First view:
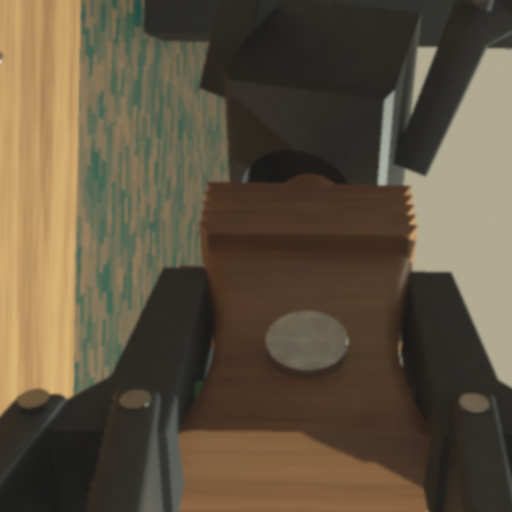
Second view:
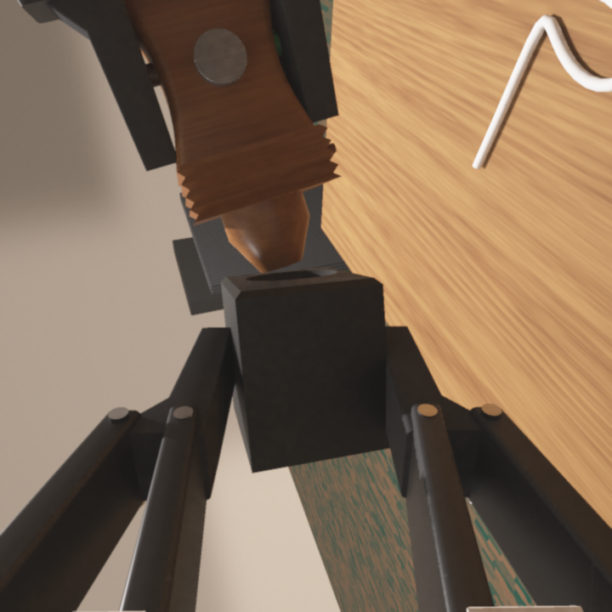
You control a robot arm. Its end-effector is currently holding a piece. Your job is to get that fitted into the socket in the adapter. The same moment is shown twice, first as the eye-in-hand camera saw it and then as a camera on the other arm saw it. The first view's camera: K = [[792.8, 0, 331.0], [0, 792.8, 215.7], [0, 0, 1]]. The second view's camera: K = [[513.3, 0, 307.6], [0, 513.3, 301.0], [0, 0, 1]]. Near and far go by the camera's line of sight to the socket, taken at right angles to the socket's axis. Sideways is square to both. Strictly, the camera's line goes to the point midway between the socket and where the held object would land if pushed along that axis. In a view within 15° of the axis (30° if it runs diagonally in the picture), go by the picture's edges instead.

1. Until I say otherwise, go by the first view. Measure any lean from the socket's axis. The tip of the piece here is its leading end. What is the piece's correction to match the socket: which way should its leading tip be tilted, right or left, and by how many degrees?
Right, 13 degrees

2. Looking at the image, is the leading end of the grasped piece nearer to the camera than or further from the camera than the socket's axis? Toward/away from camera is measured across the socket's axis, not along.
nearer
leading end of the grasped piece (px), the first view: (309,197)
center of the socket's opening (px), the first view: (298,201)
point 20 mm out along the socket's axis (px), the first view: (277,247)
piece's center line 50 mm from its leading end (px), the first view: (306,339)
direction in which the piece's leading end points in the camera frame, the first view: [-0.01, -0.60, 0.80]
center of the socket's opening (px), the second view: (291,275)
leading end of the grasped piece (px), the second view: (281,265)
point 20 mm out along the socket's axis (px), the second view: (286,215)
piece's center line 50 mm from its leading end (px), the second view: (231,111)
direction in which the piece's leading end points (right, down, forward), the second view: [0.30, 0.94, 0.18]
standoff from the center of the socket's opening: 3.8 mm
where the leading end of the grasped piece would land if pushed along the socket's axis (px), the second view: (282,277)
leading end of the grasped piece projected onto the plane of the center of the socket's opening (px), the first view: (312,188)
